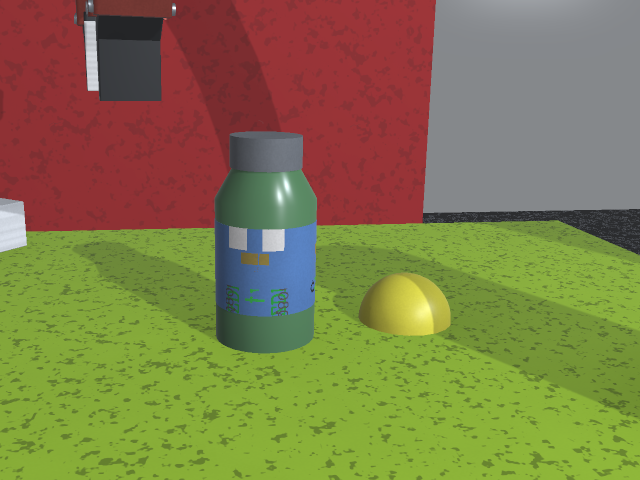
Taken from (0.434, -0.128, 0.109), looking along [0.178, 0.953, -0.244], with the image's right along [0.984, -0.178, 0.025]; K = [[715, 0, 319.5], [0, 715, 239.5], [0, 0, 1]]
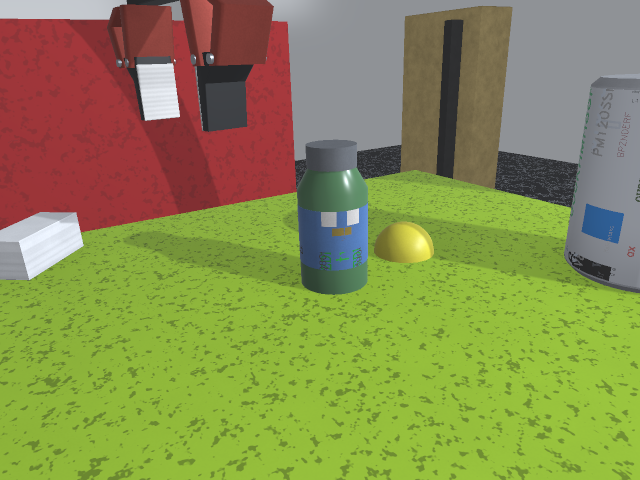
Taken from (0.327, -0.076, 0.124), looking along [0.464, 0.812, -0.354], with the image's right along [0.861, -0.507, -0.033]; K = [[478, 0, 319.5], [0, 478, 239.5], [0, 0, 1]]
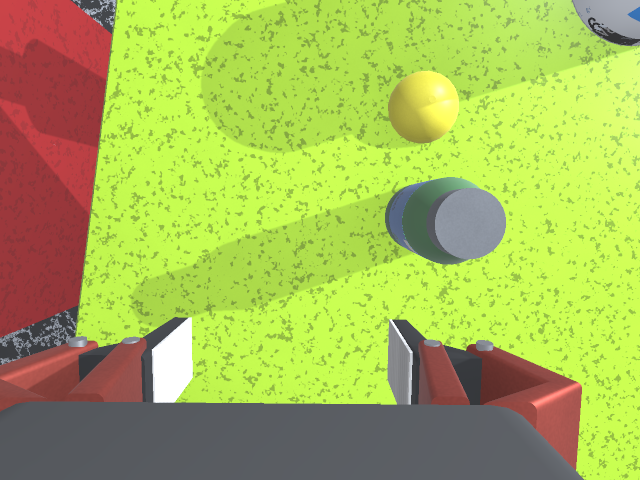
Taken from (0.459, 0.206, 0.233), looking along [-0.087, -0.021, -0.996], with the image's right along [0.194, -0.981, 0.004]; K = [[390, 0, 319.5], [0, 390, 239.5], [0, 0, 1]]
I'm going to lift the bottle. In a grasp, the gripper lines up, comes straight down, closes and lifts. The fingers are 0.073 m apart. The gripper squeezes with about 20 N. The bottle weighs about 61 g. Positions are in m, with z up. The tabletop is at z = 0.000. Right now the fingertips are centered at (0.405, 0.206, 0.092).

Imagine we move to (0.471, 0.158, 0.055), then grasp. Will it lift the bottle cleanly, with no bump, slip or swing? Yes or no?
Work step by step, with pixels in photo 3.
Open fingertips: (346, 199) and (507, 201)
Their height above the table: 0.055 m
Way in: clear.
The fingers overlap it by 0.026 m from their tips.
Width at the pads: 0.039 m
Once gripped, the pads press on it head-on.
Weight: about 61 g
Center of mass: (436, 219), 0.007 m horizontally from the middle of where it's gripped
The pads can hold that.
Answer: Yes

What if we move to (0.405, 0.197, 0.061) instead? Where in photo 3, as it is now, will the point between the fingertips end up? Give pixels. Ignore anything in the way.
(314, 327)

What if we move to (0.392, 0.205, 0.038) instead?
(295, 333)
